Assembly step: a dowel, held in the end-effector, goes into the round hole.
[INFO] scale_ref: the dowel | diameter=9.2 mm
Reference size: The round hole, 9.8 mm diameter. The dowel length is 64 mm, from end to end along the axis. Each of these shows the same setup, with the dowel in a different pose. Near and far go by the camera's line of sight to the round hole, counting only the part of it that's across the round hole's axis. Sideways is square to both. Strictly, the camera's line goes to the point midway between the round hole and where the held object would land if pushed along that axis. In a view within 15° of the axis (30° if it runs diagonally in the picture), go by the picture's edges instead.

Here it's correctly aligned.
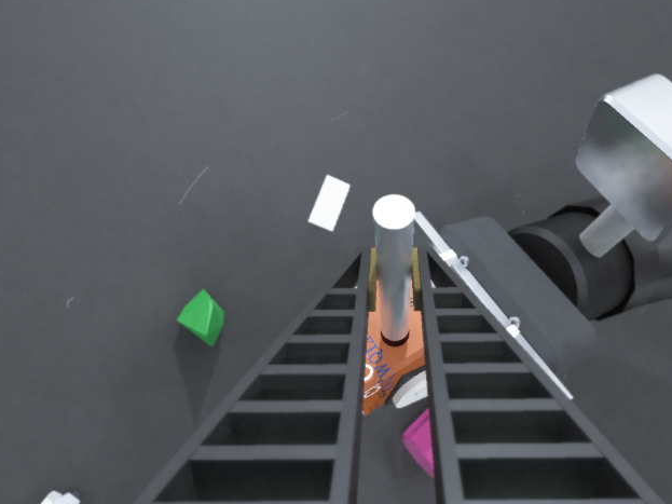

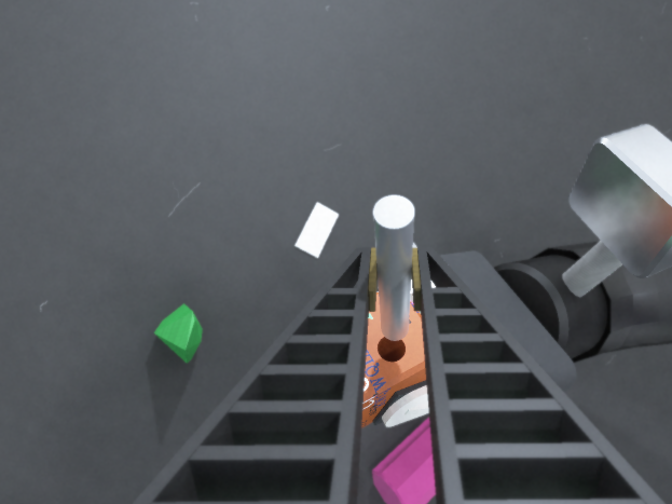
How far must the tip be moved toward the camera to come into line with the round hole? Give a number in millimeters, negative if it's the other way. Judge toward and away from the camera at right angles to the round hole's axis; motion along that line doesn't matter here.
2
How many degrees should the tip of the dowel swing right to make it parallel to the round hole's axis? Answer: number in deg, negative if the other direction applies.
-5
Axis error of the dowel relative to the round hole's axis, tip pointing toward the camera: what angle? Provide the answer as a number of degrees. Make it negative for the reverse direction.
-7
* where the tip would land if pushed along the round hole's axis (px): (391, 342)

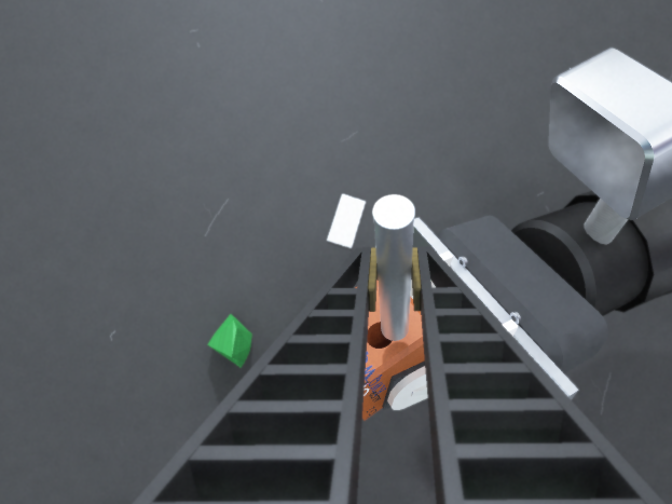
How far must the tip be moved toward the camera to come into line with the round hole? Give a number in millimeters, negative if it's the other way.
-3
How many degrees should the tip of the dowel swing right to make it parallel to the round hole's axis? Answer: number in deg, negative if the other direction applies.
8
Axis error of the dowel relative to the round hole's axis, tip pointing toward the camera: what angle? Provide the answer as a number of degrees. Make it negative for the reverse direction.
-6
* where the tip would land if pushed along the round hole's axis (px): (398, 336)

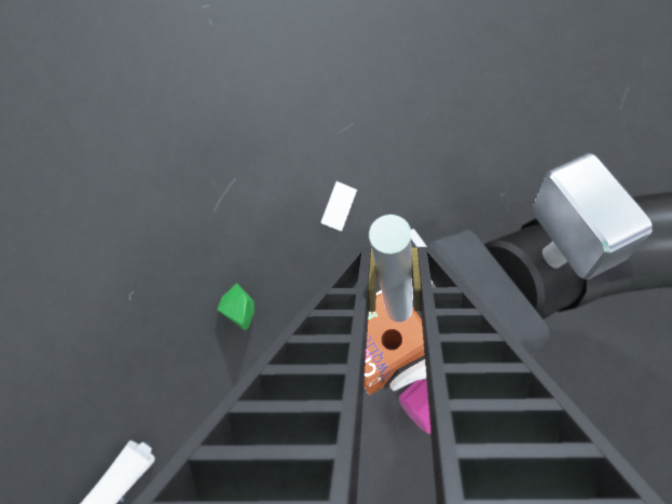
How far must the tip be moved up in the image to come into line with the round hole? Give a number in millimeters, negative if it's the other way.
8
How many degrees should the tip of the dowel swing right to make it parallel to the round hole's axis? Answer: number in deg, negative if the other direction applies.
-2
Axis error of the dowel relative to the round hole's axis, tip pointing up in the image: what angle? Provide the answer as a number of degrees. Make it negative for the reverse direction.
4
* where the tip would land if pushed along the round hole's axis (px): (398, 356)

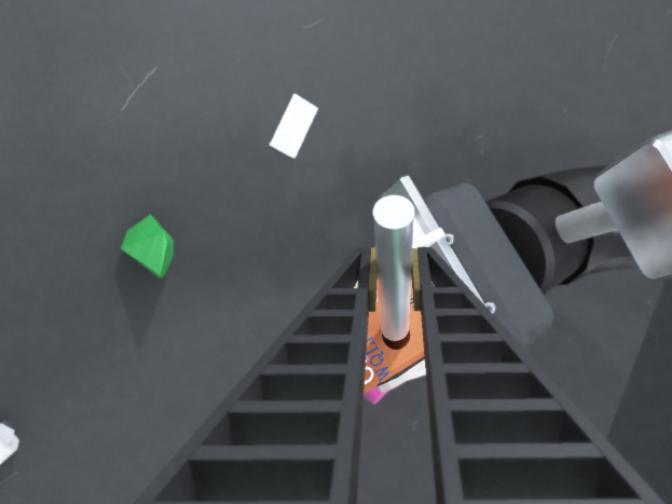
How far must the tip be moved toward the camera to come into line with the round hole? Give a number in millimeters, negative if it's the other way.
0
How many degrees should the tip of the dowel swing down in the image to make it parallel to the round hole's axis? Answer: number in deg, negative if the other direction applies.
-20
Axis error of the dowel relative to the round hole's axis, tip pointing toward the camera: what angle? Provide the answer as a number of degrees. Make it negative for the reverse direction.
-5
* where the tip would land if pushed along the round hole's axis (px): (392, 328)

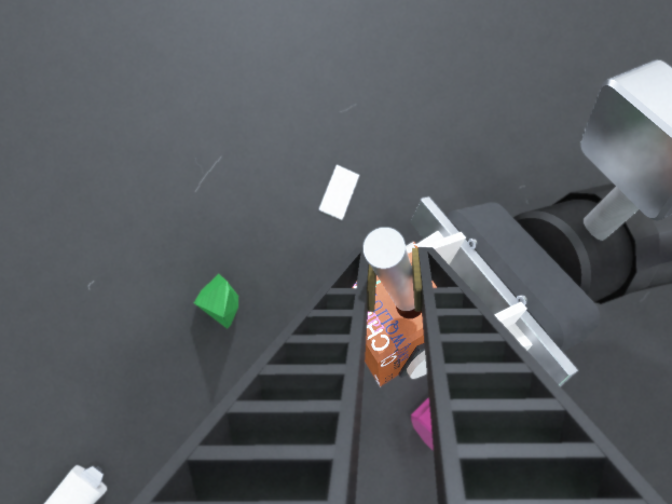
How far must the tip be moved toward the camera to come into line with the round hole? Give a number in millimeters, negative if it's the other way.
-1
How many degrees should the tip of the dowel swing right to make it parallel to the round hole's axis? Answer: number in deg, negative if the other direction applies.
-5
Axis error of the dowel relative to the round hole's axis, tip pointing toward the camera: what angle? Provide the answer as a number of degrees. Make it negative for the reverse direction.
-17
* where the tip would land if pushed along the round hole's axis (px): (406, 307)
